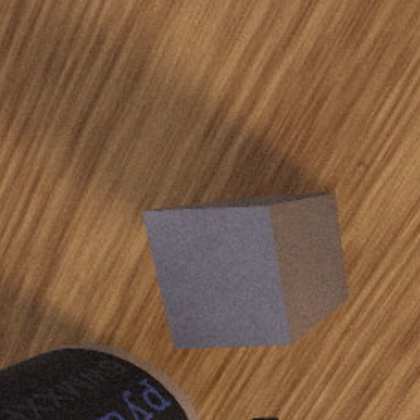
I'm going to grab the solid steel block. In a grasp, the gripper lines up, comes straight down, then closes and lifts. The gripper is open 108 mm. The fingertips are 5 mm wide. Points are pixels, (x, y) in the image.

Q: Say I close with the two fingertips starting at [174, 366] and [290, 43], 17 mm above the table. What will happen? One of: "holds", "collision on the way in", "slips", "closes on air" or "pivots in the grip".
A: slips
